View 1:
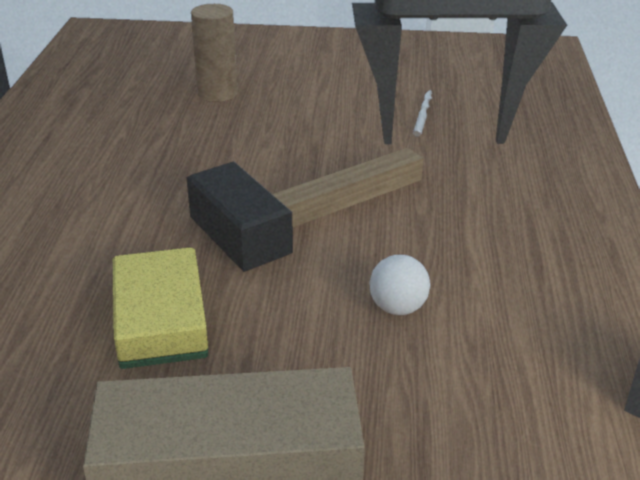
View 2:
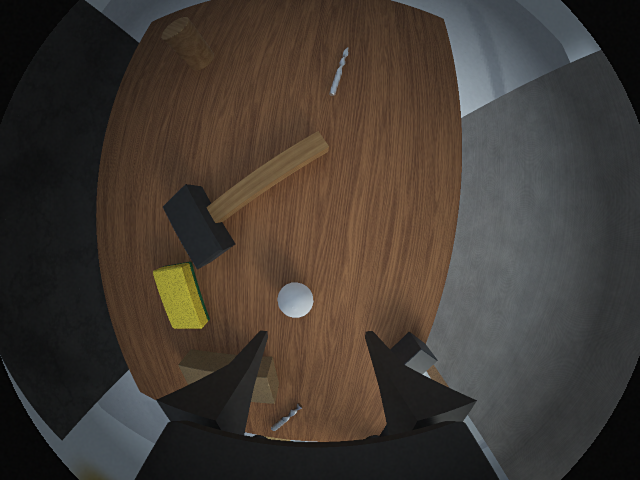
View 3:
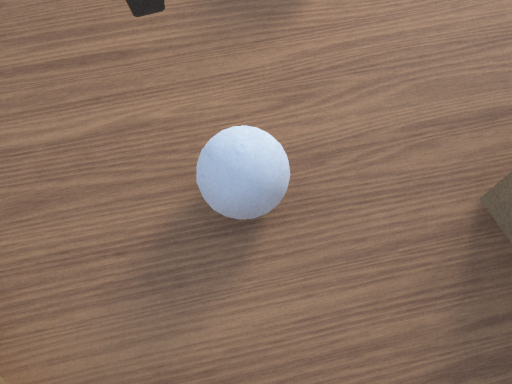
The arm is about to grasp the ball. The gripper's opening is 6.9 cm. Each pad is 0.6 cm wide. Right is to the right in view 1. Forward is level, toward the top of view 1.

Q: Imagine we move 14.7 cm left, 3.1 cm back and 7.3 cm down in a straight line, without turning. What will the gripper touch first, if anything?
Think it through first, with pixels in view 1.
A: Path of the gripper's tip: (443, 142) to (221, 258)
Height above the table: 12.3 cm to 5.0 cm
Nothing is in the way.
Answer: Nothing
